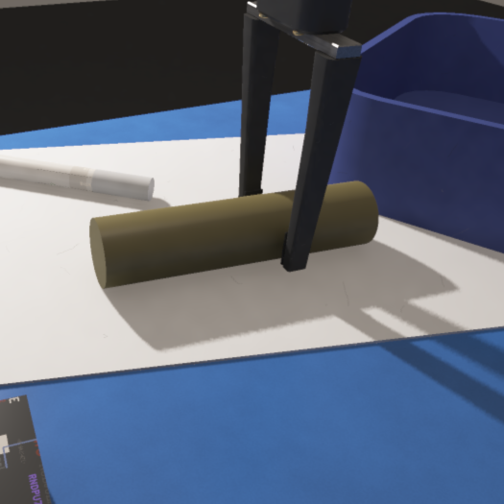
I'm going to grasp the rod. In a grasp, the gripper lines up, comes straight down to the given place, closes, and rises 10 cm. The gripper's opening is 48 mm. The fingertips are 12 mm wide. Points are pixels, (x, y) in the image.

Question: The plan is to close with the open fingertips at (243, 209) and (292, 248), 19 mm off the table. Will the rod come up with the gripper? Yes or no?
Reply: Yes
